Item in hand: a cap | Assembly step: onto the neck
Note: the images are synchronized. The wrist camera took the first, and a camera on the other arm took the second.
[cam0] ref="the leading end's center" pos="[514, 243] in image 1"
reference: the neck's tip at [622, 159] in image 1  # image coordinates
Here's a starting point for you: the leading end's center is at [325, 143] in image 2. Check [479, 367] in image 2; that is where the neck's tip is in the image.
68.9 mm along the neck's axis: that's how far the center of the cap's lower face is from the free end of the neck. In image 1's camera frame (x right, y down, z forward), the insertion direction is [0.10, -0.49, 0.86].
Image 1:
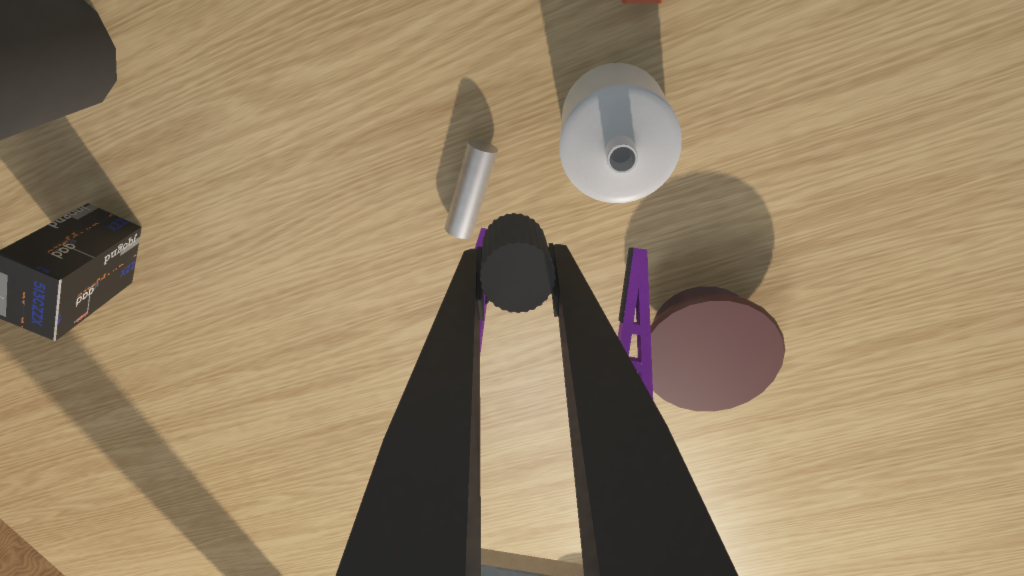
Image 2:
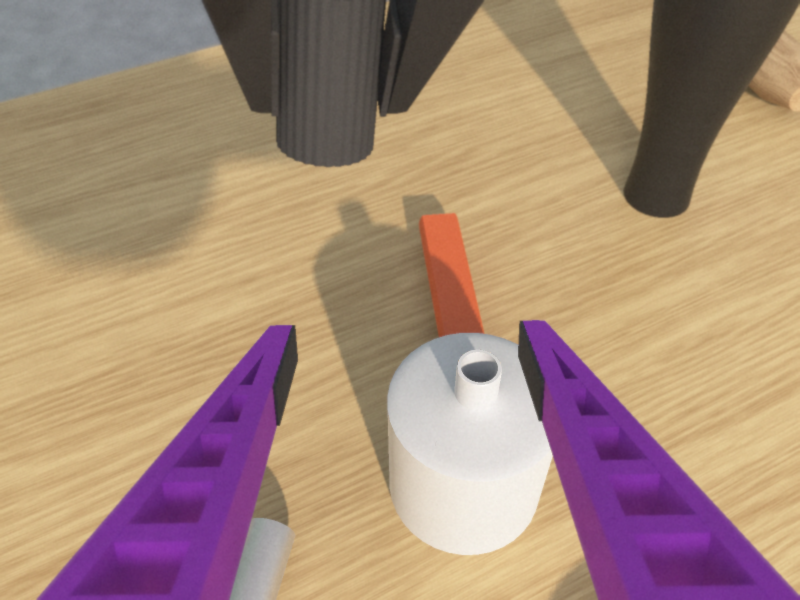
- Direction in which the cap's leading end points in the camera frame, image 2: [-0.10, 0.77, 0.63]
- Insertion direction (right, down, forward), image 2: [0.00, 0.65, 0.76]

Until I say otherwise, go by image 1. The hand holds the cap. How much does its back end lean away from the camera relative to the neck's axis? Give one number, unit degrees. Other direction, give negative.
-8.9
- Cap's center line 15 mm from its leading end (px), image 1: [516, 262]
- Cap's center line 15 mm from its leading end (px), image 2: [329, 54]
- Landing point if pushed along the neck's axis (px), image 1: [532, 158]
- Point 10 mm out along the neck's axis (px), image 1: [624, 168]
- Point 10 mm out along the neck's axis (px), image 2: [482, 341]
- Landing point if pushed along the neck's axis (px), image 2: [348, 380]

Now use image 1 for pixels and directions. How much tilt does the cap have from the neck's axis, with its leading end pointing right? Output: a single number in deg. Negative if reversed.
-7.4
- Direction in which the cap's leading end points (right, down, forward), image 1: [-0.03, -0.35, 0.94]
